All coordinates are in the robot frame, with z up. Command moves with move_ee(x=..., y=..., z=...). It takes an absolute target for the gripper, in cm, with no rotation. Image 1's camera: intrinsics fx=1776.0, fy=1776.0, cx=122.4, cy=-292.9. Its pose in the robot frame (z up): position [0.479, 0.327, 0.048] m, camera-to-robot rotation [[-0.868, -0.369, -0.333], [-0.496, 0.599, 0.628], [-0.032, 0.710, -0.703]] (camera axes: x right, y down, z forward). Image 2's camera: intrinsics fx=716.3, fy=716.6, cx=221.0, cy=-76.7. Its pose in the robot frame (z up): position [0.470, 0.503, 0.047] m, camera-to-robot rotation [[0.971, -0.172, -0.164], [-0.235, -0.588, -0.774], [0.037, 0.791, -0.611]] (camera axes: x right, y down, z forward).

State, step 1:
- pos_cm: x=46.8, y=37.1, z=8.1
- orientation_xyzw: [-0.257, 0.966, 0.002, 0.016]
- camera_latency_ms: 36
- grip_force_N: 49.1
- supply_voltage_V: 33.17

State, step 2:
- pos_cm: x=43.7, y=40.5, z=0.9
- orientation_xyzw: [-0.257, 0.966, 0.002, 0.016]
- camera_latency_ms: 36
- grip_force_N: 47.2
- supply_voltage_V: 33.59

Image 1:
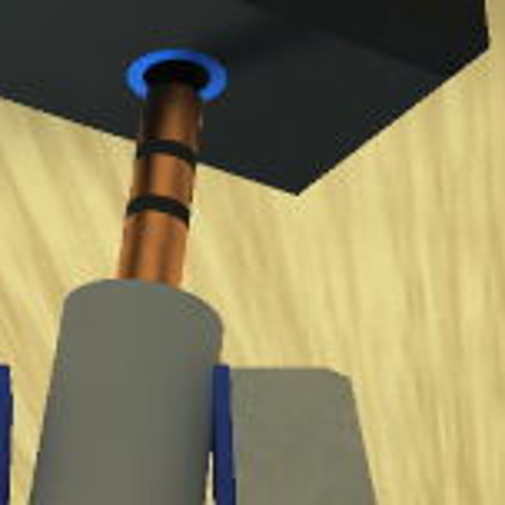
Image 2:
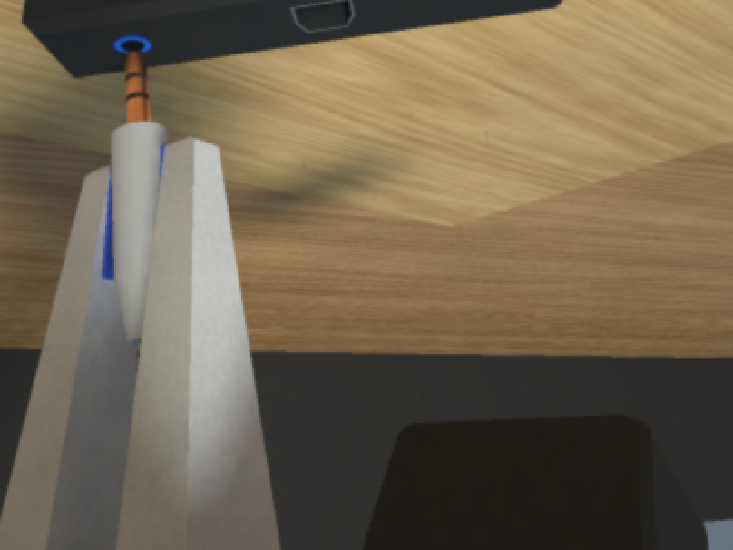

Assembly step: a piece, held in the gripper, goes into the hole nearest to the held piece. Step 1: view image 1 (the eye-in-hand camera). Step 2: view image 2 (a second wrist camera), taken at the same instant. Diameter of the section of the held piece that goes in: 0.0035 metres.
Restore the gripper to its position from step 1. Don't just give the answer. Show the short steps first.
Now at x=43.7, y=40.5, z=0.9
Move by x=3.1, y=-3.4, z=7.2
x: 43.7 + 3.1 = 46.8
y: 40.5 - 3.4 = 37.1
z: 0.9 + 7.2 = 8.1
Final answer: move_ee(x=46.8, y=37.1, z=8.1)

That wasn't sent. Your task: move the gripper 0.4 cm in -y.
move_ee(x=43.7, y=40.1, z=0.9)

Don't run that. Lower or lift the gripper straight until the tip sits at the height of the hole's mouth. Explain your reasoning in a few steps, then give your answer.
Now at x=43.7, y=40.5, z=0.9
Move by x=0.0, y=0.0, z=-0.1
x: 43.7 + 0.0 = 43.7
y: 40.5 + 0.0 = 40.5
z: 0.9 - 0.1 = 0.8
Final answer: move_ee(x=43.7, y=40.5, z=0.8)
